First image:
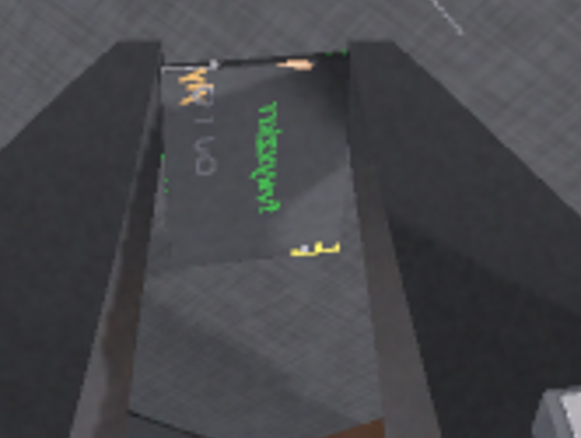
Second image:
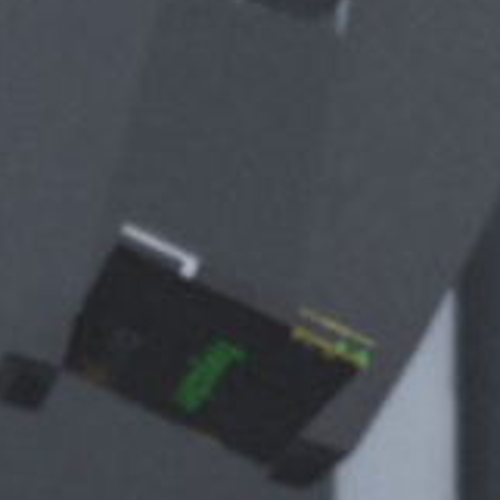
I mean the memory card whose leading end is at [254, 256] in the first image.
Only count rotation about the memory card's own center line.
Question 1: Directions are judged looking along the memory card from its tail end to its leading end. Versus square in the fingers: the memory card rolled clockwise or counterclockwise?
Counterclockwise
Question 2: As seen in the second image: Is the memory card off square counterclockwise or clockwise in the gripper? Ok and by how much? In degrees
Clockwise, 10 degrees
